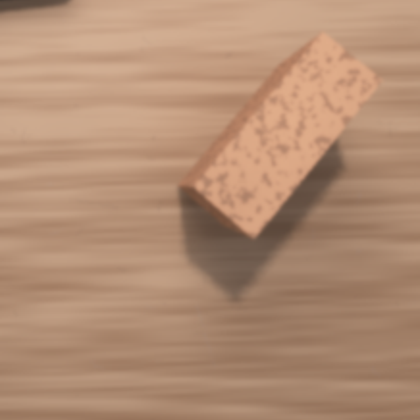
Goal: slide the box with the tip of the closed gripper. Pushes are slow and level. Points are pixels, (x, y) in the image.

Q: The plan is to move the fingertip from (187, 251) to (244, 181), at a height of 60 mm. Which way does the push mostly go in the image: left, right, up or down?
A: up

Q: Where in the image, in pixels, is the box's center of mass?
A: (268, 139)

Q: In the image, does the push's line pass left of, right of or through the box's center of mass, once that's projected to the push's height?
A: Through it

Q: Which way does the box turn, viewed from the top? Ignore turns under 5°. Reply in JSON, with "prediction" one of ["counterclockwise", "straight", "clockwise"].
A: {"prediction": "straight"}
